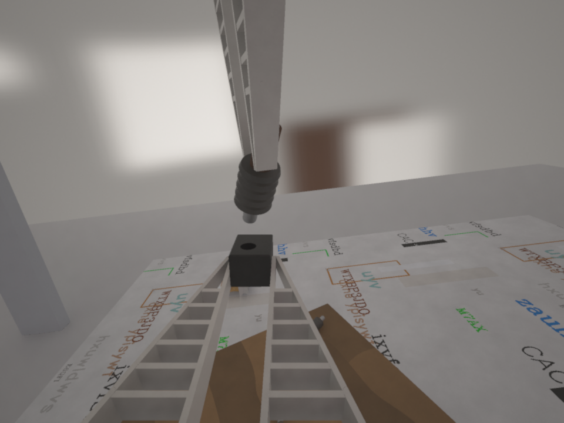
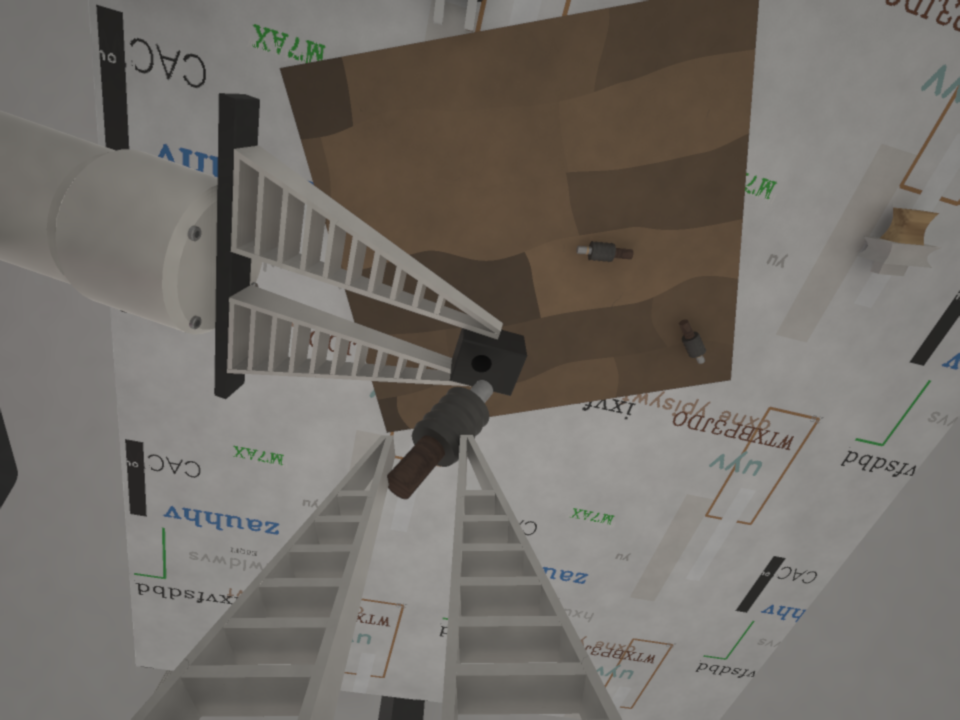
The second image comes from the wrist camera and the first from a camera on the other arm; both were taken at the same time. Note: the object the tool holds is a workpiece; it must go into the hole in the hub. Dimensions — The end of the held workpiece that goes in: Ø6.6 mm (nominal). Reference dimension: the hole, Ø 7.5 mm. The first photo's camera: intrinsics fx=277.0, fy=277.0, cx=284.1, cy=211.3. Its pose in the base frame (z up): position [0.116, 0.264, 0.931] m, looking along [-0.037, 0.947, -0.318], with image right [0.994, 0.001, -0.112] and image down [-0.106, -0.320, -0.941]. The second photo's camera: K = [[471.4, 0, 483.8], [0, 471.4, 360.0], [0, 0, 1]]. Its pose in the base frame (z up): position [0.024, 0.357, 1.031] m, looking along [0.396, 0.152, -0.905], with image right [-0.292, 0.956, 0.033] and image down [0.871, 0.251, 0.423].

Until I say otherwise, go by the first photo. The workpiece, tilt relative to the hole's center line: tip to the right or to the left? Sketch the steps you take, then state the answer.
Tip at (249, 218)
20 mm back along its center line: (256, 186)
If it were straight, that would be at (247, 175)
The difference has a component of 8.0 px to the right
At about 2.38 px/mm, that's 8.0 / 2.38 = 3.4 mm
Its back end leans asin(3.4 / 20) = 10° that way, so its tip points to the left
Answer: left
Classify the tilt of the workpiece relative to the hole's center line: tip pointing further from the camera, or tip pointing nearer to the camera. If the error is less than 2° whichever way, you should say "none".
further
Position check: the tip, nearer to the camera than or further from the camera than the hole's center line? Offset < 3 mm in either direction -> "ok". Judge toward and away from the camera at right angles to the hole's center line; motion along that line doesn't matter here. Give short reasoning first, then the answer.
The first photo: tip at (249, 218), hole at (248, 246)
The second photo: tip at (484, 387), hole at (481, 363)
Let g be the gap along the axis, d the offset away from the first photo's camera, and s the offset to the right in the first photo
s ≈ 1.1 mm
In the first photo it looks 12.6 mm out along the axis: 0.91 g + 0.43 d = 12.6
In the second photo it looks 1.1 mm across the axis (right is positive): 0.99 d - 0.16 s = 1.1
Solving: g = 13.2 mm, d = 1.3 mm
Answer: ok
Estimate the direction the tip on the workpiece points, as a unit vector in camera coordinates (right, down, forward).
[-0.23, 0.67, 0.70]
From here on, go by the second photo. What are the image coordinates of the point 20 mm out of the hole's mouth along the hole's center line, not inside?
(481, 395)
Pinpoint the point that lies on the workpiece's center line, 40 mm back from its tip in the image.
(414, 468)
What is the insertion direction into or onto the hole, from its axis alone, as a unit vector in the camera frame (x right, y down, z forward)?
[-0.01, -0.52, 0.86]
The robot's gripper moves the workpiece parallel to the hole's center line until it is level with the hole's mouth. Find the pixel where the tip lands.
(484, 366)
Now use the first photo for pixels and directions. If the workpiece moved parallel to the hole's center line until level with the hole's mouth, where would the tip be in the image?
(250, 245)
